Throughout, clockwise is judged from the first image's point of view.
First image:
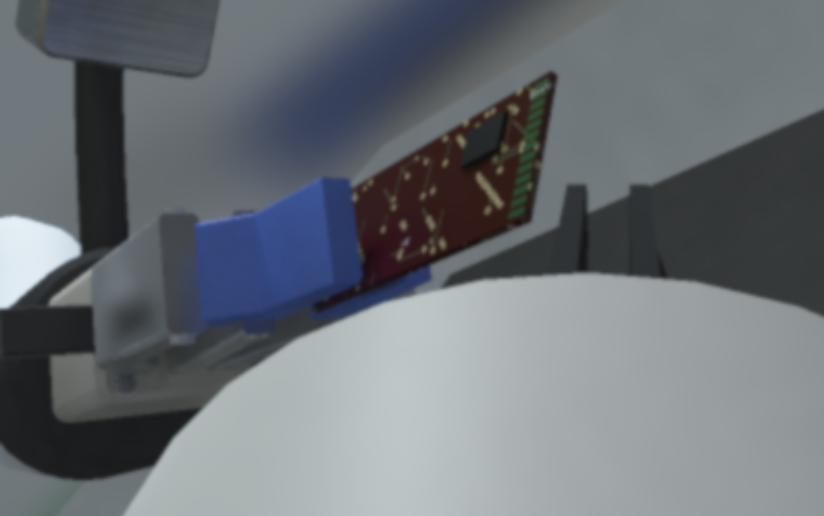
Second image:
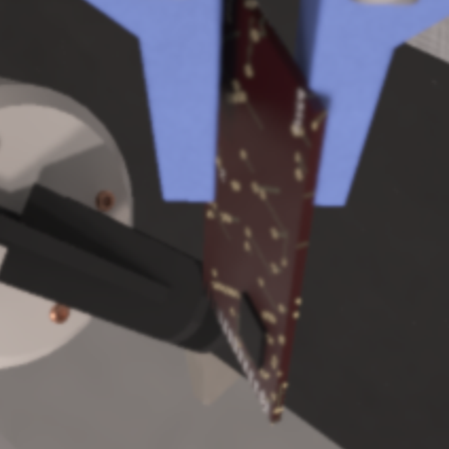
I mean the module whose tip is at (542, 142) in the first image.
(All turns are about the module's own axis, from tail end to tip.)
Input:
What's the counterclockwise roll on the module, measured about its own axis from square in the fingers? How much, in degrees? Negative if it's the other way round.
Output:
-24
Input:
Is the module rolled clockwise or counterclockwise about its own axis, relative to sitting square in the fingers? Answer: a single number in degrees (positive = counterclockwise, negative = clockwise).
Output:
-24
